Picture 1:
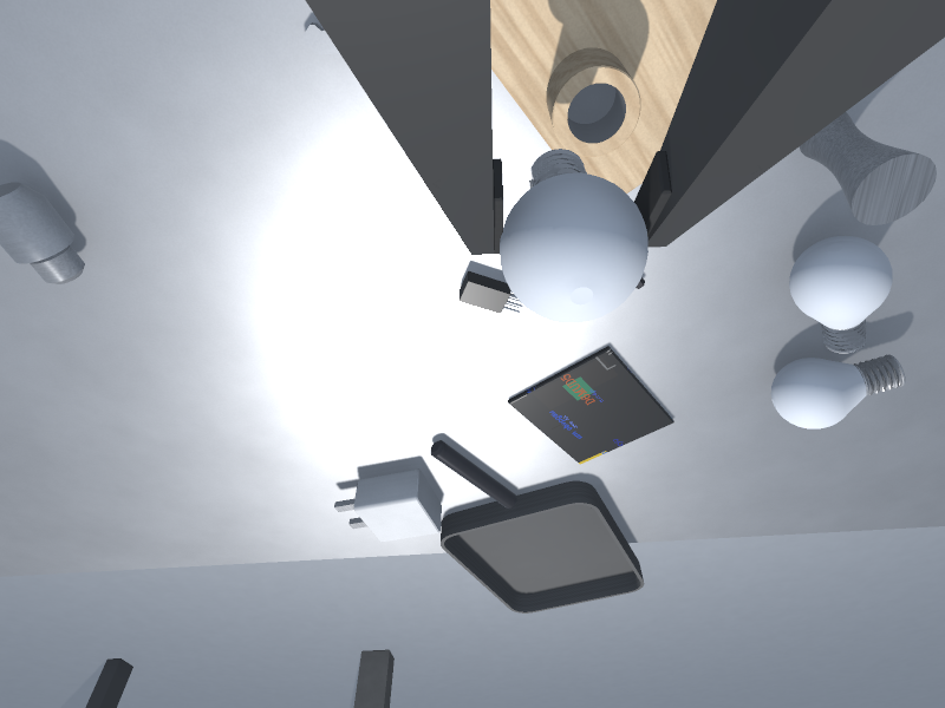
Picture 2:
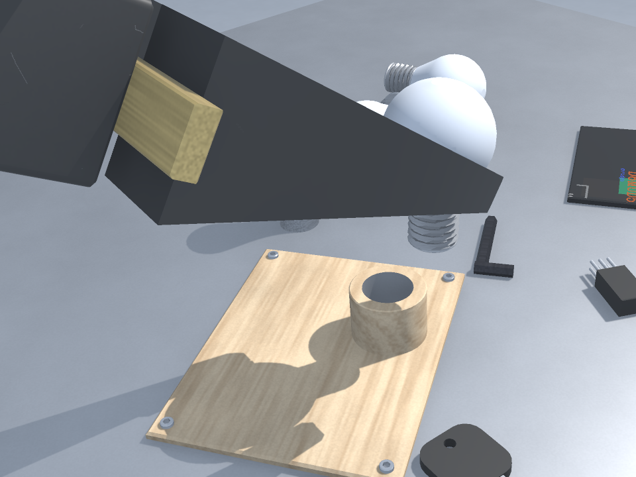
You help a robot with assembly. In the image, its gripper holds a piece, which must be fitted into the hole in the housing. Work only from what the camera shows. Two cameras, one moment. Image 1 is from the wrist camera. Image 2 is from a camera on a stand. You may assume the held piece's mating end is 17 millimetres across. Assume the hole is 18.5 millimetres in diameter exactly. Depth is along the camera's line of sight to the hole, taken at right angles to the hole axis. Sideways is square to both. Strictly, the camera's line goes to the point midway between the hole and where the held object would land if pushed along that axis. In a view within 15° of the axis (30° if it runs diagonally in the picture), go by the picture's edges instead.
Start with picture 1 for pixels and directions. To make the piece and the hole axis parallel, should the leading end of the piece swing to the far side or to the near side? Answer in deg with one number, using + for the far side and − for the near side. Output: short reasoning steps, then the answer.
If it were straight, the piece would be seen about 26° from end-on
It's seen about 28° from end-on
Its tail end leans 28 - 26 = 2° to the far side, so its leading end points to the near side
So: 2
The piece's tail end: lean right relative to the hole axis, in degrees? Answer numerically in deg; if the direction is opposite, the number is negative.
-1
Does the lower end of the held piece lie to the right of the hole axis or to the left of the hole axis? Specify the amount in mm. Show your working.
Leading end at x=556, y=175, hole at x=596, y=114
Gap along the axis ≈ 23.9 mm
Pushed straight in, it lands at x=548, y=142
Its miss has a component of 54.8 px left
Scale that way ≈ 3.25 px/mm
Offset = 54.8 / 3.25 = 16.9 mm
So: 16.9 mm left
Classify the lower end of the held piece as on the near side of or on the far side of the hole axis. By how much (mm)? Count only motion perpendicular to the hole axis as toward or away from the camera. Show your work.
Picture 1: leading end at x=556, y=175, hole at x=596, y=114
Picture 2: leading end at x=432, y=240, hole at x=387, y=287
Let g be the gap along the axis, d the offset away from picture 1's camera, and s the offset to the right in picture 1
s ≈ -16.9 mm
In picture 1 it looks 9.1 mm out along the axis: 0.38 g + 0.92 d + 0.11 s = 9.1
In picture 2 it looks 15.1 mm out along the axis: 0.8 g + 0.52 d + 0.3 s = 15.1
Solving: g = 23.9 mm, d = 2.0 mm
So: 2.0 mm to the far side
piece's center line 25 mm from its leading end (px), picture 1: x=566, y=221
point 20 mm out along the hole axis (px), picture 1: x=607, y=139
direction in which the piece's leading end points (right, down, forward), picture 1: [-0.01, -0.72, 0.69]
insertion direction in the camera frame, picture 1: [-0.02, -0.69, 0.72]
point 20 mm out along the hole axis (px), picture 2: x=385, y=240
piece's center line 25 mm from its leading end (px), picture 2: x=435, y=174
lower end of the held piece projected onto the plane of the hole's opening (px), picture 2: x=432, y=297
